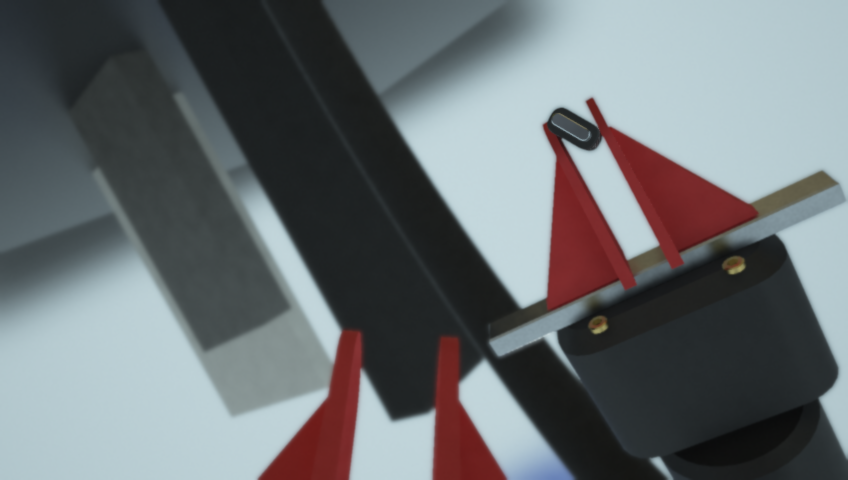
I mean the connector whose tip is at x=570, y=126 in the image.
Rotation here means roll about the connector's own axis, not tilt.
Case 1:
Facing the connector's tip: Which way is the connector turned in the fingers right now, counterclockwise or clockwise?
counterclockwise
